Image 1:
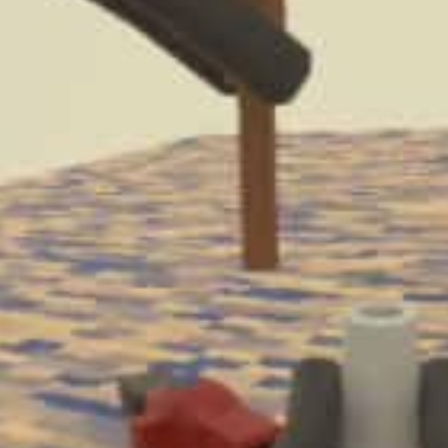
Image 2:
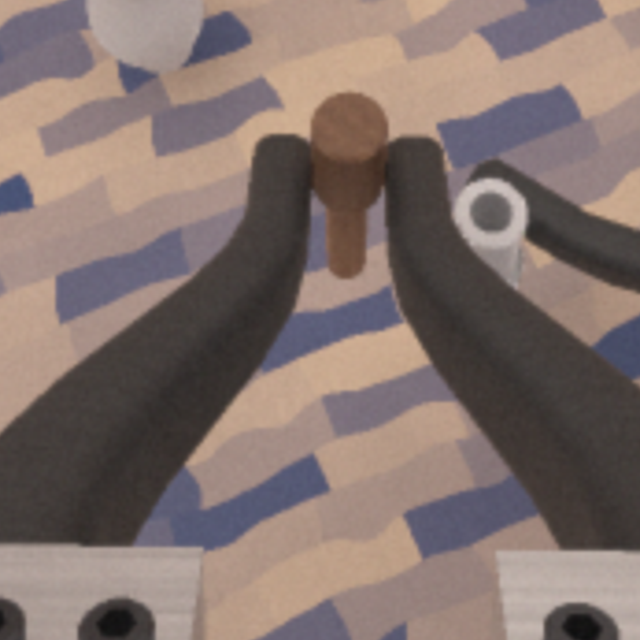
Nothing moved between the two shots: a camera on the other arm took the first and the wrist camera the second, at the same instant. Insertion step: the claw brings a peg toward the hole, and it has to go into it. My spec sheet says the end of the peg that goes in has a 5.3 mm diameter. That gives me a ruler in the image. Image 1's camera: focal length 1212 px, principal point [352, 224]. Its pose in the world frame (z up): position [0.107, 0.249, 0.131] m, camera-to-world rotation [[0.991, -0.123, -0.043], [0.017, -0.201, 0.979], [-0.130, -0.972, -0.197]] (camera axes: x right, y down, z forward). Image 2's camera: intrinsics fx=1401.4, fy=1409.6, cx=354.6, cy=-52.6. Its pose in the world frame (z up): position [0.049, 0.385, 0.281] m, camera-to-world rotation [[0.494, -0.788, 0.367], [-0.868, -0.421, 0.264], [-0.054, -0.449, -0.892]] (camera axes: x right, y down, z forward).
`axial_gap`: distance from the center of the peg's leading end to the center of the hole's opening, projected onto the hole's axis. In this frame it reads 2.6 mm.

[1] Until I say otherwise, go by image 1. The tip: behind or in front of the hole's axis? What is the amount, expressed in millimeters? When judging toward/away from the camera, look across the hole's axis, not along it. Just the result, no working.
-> 15 mm behind

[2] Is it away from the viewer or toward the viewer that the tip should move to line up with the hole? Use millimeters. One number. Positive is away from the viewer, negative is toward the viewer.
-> -15

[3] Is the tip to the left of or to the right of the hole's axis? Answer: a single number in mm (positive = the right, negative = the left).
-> -17

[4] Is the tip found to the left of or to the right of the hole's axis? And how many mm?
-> 17 mm left
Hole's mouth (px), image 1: [380, 311]
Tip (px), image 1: [260, 267]
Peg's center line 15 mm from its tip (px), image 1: [257, 164]
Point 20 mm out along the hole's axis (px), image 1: [380, 162]
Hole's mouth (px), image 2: [491, 212]
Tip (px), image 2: [346, 260]
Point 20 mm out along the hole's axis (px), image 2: [506, 152]
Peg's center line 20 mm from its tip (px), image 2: [347, 203]
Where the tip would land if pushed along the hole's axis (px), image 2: [345, 267]
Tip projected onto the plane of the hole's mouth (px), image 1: [260, 285]

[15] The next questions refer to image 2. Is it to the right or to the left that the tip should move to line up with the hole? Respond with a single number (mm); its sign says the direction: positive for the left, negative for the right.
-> -19

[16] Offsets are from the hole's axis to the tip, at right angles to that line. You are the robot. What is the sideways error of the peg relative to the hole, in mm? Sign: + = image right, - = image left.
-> -19 mm
